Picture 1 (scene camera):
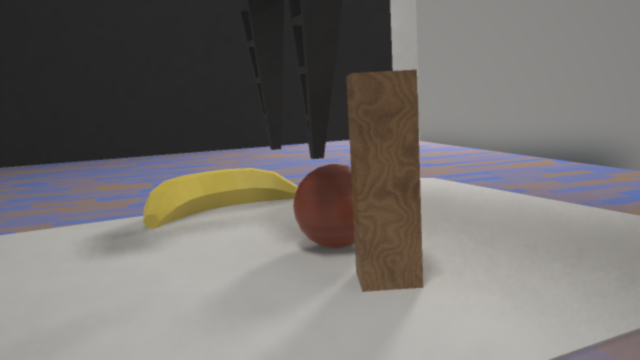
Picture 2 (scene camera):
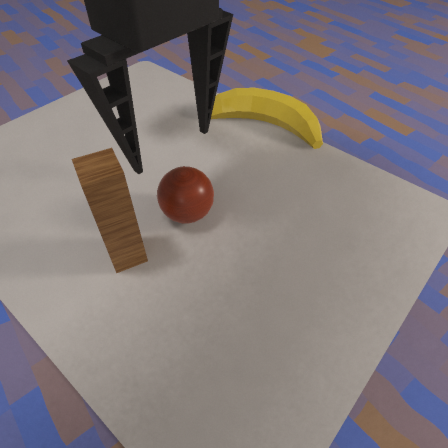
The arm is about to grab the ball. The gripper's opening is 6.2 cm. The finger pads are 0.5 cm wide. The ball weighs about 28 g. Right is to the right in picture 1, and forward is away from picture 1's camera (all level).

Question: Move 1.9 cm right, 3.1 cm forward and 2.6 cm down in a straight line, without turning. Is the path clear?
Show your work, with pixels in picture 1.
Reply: Path of the gripper's tip: [294, 153] to [330, 189]
Height above the table: 5.2 cm to 2.6 cm
After 2.1 cm, a finger hits the ball at [339, 176].
Answer: No
